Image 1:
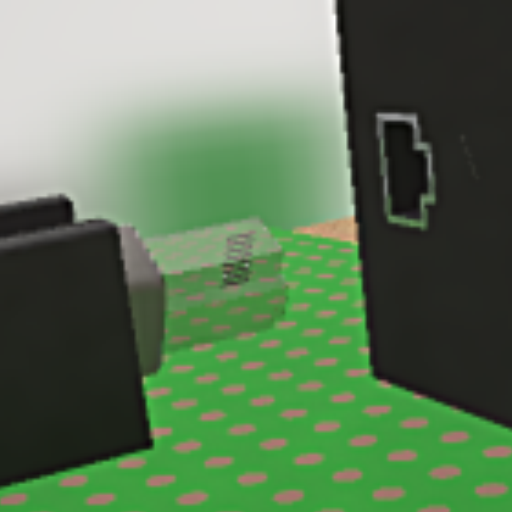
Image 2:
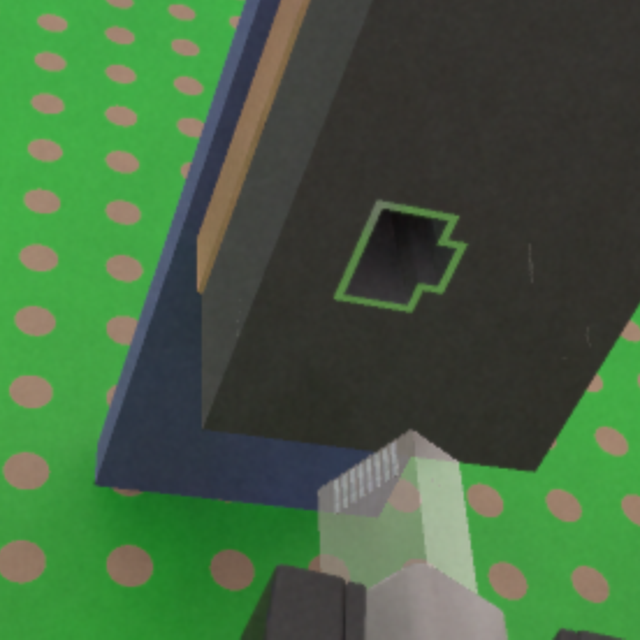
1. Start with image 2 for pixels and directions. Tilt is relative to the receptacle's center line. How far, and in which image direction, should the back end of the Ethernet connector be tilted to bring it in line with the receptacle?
3° to the right
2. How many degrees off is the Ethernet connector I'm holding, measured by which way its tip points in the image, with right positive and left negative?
3°
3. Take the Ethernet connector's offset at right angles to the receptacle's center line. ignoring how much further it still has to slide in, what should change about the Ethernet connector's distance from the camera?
make it closer
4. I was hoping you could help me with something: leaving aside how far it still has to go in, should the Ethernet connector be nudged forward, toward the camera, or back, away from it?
forward
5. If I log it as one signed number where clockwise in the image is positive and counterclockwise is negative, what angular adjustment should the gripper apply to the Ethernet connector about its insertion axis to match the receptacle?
-29°
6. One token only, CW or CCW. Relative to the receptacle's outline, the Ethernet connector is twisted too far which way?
CW
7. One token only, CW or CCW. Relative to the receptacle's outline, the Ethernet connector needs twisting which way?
CCW
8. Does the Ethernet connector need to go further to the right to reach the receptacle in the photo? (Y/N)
Y
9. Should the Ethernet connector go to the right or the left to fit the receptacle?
It should go to the right.
